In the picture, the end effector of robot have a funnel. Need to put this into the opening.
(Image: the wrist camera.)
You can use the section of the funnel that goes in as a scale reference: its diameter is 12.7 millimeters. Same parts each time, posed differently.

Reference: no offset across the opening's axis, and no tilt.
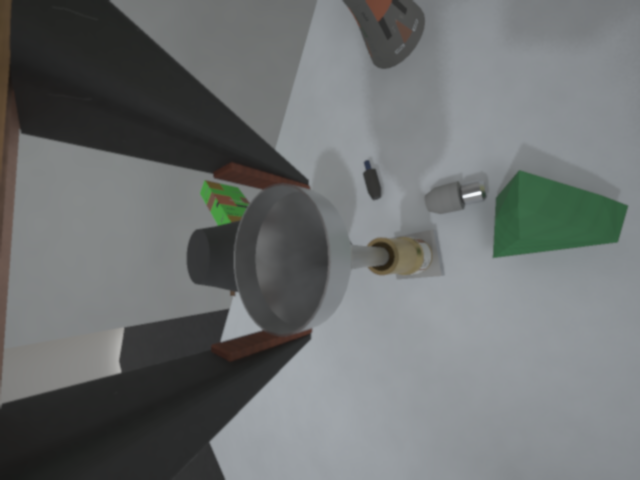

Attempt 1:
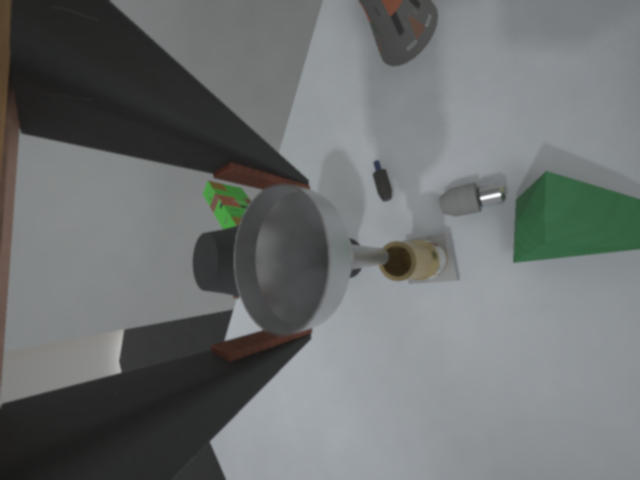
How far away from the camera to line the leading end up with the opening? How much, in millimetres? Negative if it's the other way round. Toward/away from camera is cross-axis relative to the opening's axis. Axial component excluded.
-9.4

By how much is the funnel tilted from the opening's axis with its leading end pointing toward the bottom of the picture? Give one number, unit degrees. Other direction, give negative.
0

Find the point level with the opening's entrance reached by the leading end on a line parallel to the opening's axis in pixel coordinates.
(380, 256)

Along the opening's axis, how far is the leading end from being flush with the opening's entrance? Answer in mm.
0.1 mm

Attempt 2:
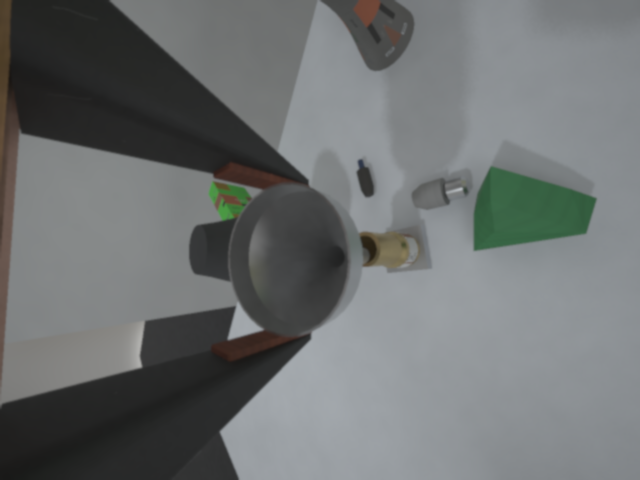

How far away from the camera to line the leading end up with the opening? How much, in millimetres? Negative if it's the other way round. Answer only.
-0.2

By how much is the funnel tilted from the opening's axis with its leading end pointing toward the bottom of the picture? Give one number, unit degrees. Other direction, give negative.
0

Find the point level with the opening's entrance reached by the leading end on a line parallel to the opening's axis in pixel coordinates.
(364, 255)

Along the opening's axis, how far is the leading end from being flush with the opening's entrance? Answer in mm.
3.1 mm

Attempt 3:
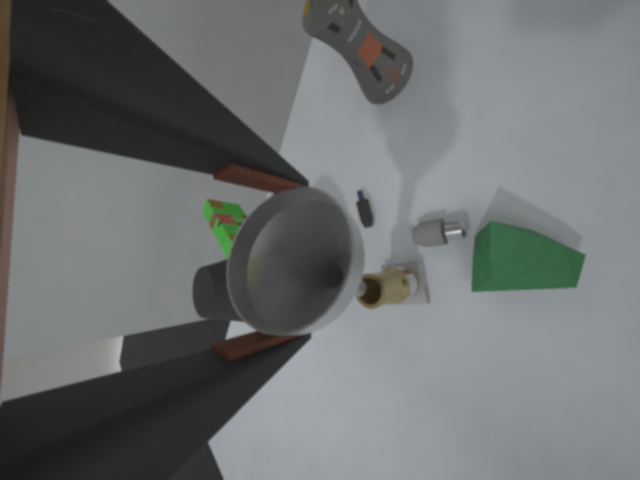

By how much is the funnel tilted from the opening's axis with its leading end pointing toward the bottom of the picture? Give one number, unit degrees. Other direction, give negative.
11

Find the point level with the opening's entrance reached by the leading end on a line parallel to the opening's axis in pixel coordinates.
(368, 285)

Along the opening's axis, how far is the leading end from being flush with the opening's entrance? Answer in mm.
12.5 mm

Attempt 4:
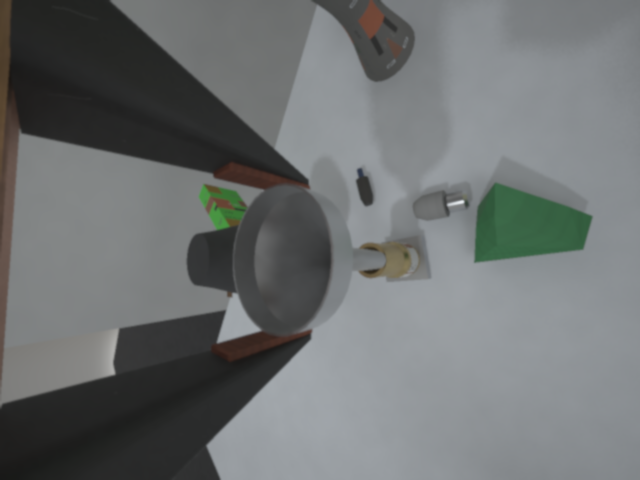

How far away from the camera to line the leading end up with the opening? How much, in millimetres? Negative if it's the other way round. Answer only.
8.1

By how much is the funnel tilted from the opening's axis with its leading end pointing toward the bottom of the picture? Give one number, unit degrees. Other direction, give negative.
1

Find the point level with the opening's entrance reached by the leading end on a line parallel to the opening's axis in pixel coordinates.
(381, 259)

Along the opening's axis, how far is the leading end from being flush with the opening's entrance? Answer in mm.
4.7 mm
